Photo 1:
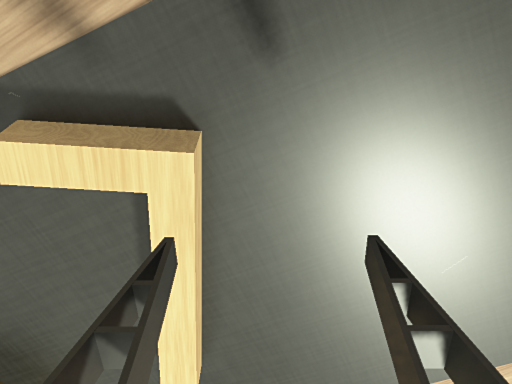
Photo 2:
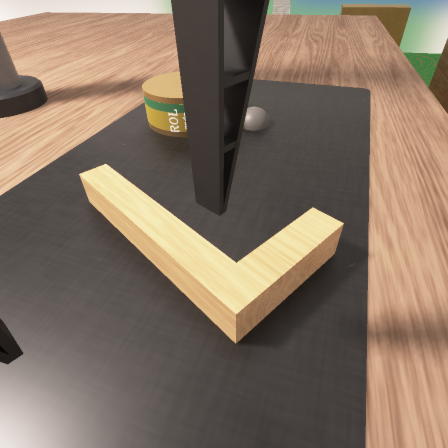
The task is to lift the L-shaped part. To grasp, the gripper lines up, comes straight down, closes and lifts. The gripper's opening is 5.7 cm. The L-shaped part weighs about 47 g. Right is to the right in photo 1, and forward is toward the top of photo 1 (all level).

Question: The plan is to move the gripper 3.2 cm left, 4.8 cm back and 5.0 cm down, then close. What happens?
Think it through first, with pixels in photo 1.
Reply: Open fingertips: (134, 267) and (260, 266)
Their height above the table: 1.5 cm
Way in: clear.
The fingers overlap it by 0.7 cm from their tips.
Width at the pads: 1.7 cm
Once gripped, the pads press on it head-on.
Weight: about 47 g
Center of mass: (153, 247), 1.3 cm horizontally from the middle of where it's gripped
The pads can hold that.
Answer: It's held firmly, and lifts cleanly.
